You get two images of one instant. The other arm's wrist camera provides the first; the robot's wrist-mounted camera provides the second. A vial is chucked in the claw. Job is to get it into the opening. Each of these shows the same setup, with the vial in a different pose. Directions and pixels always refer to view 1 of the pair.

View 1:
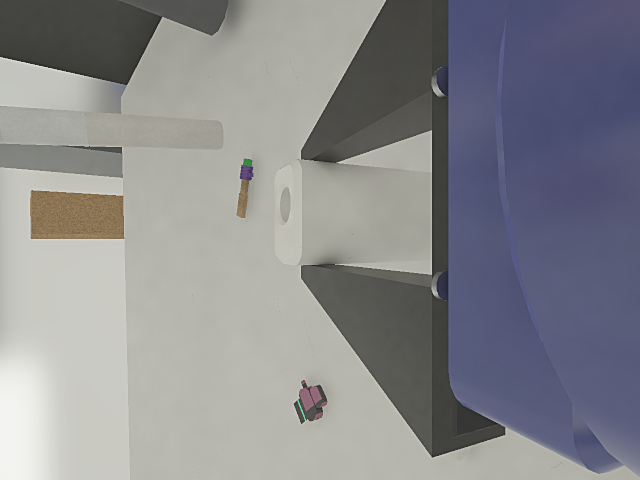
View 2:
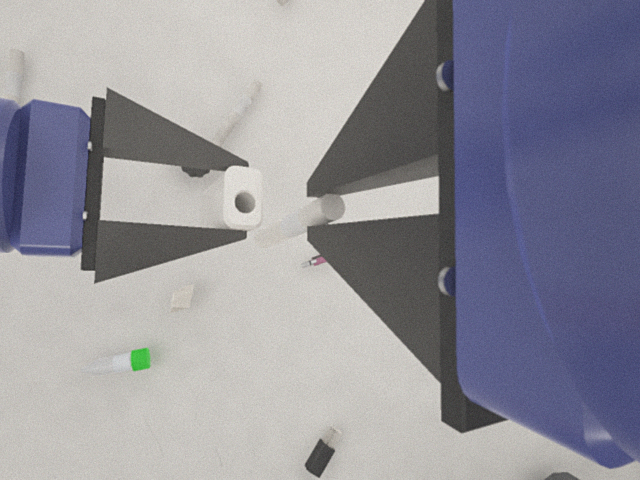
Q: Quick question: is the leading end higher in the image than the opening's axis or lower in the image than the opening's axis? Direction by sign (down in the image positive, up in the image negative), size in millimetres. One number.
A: -22

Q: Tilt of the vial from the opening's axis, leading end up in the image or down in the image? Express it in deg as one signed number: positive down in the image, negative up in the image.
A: -4

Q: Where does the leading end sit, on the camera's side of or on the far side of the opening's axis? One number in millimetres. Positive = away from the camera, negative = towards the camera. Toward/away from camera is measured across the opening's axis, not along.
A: 8

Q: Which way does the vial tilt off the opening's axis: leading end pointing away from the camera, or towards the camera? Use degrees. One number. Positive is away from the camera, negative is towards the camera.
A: 1
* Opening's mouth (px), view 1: (283, 204)
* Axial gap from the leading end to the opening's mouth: 21 mm

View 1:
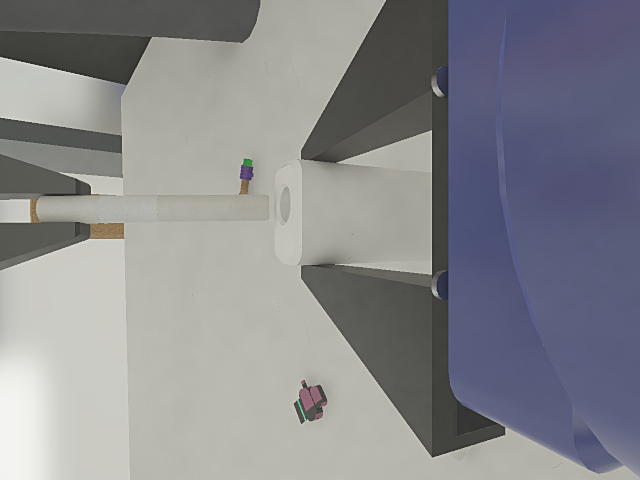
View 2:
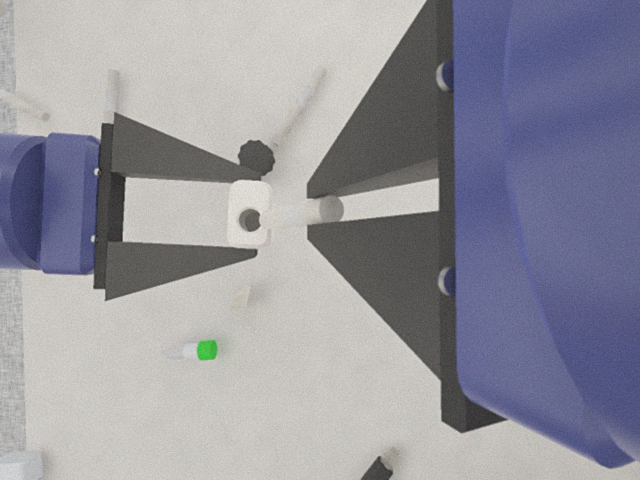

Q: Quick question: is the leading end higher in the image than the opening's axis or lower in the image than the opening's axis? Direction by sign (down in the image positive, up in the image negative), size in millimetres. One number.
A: 1

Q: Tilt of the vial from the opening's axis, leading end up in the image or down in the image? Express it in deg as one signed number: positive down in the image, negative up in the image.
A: -3

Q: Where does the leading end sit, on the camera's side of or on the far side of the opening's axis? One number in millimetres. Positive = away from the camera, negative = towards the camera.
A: 9

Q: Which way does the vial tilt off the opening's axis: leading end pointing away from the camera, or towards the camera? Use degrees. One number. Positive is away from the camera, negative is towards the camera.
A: -19
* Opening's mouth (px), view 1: (283, 204)
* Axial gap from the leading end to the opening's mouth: 2 mm

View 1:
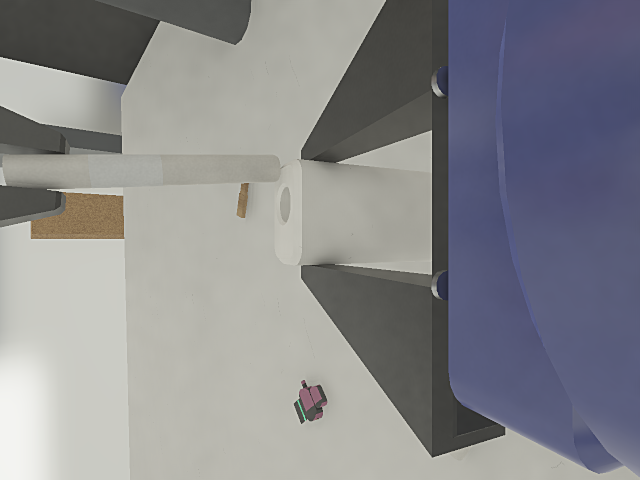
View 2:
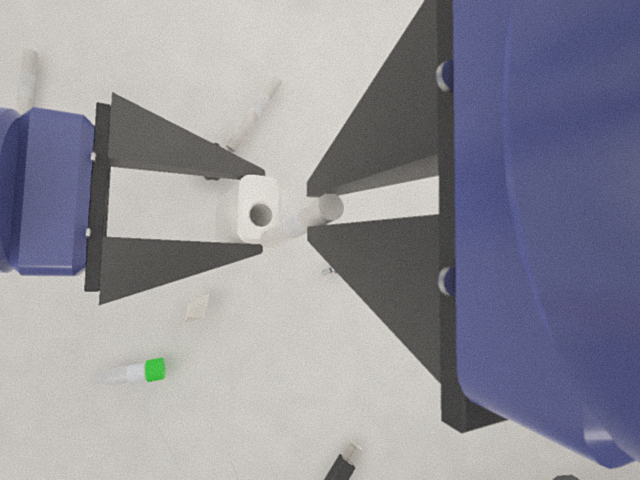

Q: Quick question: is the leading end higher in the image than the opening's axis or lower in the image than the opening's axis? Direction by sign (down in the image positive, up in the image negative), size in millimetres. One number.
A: -12

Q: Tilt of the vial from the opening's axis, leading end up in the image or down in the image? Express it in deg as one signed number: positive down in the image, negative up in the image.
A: -5

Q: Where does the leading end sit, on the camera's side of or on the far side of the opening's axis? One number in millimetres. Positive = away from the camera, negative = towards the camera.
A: 6

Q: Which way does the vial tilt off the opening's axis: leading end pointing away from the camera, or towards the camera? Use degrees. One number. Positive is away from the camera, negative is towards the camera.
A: 1
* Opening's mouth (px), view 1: (283, 204)
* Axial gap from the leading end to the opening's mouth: 1 mm

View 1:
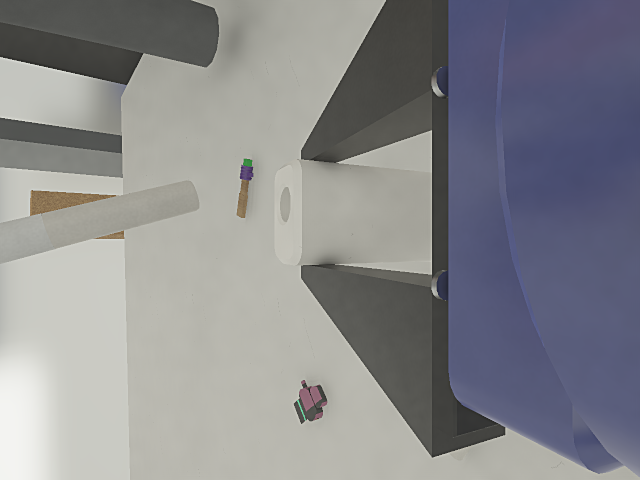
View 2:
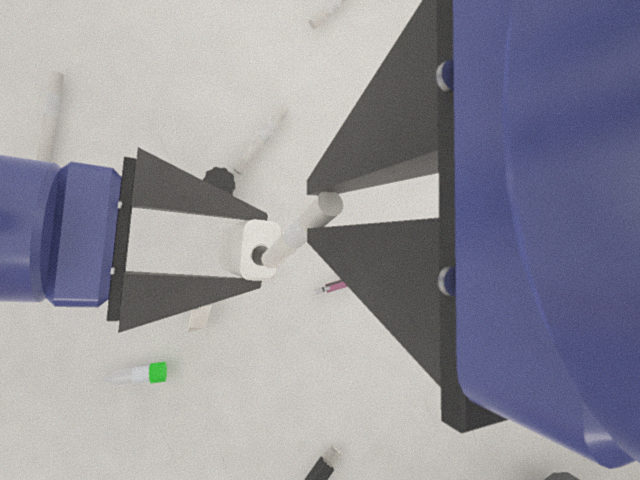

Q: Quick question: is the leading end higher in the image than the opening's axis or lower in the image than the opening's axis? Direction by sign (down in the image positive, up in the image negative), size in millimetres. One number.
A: -2

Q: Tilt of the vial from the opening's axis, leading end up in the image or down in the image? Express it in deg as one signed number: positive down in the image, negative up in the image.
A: -17

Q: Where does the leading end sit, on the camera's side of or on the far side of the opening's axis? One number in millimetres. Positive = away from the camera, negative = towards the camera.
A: -4

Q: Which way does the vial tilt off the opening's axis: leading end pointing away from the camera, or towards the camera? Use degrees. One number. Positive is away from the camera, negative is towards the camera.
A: 4
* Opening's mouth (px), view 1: (283, 204)
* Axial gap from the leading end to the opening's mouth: 30 mm

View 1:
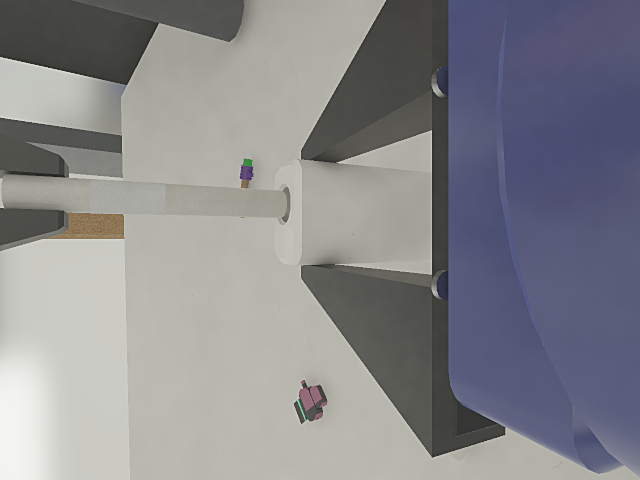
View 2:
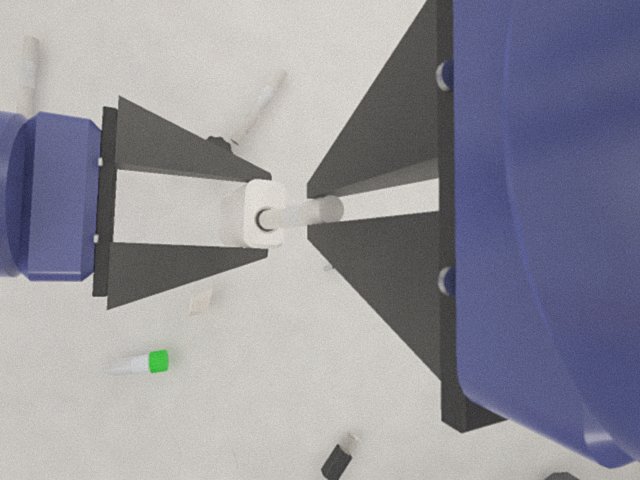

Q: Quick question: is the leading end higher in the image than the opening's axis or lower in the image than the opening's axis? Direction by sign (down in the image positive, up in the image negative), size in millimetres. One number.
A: 0

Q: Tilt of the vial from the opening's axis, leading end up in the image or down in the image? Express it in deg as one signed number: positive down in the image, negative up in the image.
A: 0

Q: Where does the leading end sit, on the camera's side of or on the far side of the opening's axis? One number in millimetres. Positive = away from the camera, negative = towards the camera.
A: 0

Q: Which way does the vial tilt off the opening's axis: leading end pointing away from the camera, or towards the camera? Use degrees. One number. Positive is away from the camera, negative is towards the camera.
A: 0
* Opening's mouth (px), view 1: (283, 204)
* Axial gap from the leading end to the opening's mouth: 0 mm
